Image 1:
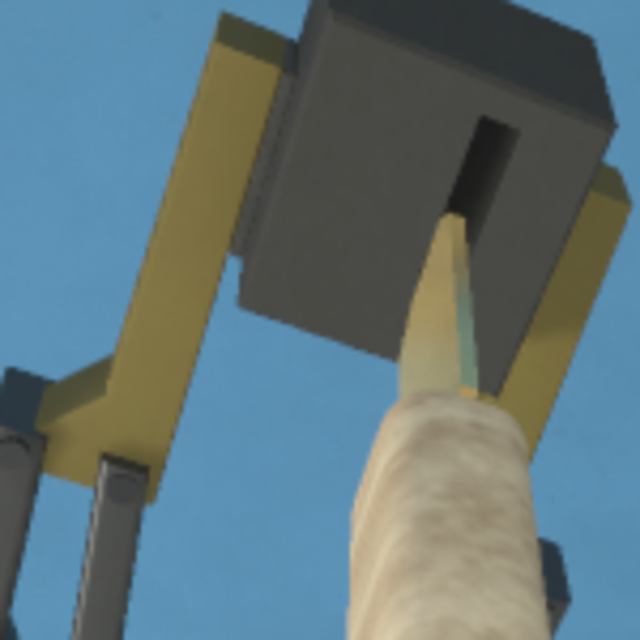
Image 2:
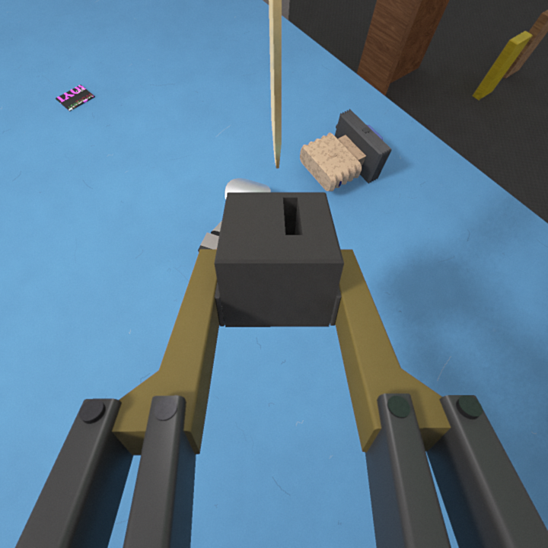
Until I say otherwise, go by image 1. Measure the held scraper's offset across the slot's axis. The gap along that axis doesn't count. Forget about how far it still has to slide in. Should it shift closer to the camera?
No

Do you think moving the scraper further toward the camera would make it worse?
Yes

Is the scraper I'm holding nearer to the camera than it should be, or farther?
It's nearer than it should be.

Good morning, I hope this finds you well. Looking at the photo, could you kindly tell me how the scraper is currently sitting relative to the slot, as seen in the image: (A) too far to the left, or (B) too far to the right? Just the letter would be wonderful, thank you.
A

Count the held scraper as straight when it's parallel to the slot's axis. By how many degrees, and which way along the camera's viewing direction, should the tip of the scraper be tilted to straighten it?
2.9° toward the camera

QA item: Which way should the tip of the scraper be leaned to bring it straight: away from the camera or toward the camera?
The tip should be leaned 2.9° toward the camera.

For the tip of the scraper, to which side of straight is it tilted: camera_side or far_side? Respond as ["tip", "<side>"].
["tip", "far_side"]

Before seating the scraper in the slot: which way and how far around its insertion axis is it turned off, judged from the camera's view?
counterclockwise 2.2°
